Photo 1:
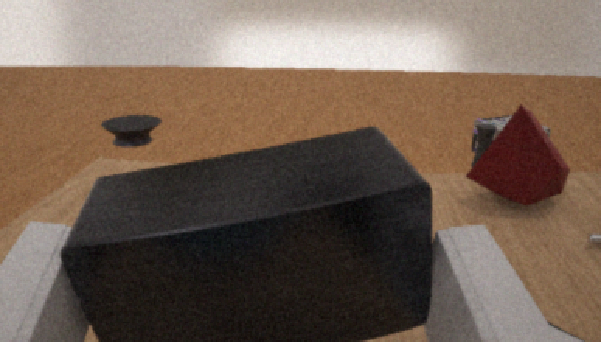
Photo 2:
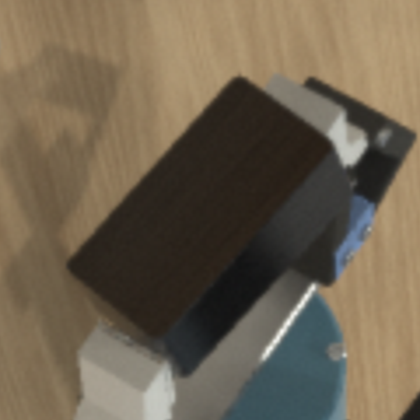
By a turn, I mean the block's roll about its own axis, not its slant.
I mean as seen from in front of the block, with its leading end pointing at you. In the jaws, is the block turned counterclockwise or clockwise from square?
Clockwise

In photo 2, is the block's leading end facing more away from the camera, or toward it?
Toward

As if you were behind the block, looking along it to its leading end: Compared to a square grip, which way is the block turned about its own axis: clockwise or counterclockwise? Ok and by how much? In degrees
Counterclockwise, 10°
